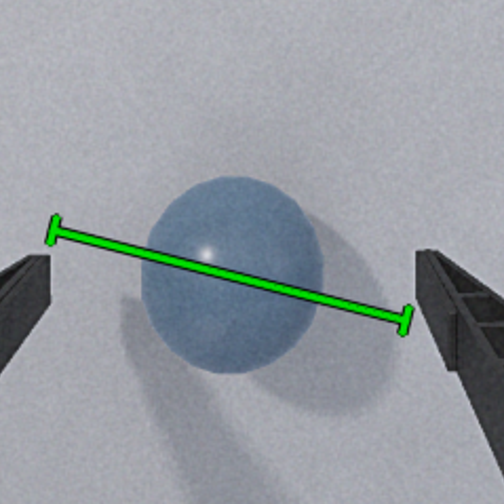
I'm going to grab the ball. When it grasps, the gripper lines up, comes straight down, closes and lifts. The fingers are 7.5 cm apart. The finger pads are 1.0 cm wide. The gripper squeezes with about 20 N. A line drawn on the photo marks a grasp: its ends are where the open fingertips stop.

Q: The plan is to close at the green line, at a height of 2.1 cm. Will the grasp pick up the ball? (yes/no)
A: yes
